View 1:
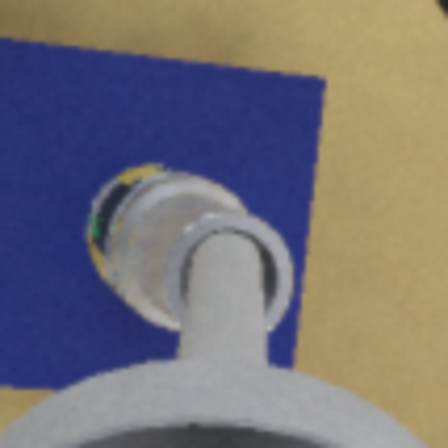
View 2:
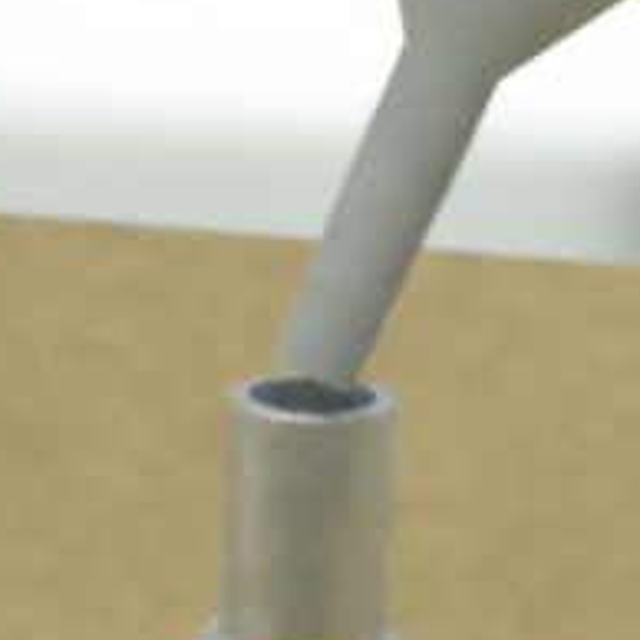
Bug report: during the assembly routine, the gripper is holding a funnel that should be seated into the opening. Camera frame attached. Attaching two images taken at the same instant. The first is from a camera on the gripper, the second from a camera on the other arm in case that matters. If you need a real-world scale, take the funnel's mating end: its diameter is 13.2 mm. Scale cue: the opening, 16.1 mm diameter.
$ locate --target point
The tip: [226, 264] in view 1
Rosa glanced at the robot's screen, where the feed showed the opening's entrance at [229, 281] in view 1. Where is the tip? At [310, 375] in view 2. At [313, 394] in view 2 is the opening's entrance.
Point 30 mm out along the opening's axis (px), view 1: [278, 311]
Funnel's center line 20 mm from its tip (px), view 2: [377, 226]
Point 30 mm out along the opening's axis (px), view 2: [324, 155]
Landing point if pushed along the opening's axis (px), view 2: [309, 401]
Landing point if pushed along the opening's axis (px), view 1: [222, 261]
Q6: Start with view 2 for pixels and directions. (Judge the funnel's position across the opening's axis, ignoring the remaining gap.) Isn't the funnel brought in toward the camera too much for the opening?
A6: Yes
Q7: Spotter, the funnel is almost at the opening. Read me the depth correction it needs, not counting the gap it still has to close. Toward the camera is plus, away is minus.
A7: -3 mm
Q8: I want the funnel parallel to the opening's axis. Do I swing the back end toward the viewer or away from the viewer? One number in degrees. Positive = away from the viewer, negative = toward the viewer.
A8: -11
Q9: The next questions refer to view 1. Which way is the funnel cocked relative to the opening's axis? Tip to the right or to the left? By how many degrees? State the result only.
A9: 14° right
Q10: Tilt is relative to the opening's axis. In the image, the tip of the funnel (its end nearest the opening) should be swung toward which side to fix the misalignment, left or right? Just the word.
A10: left
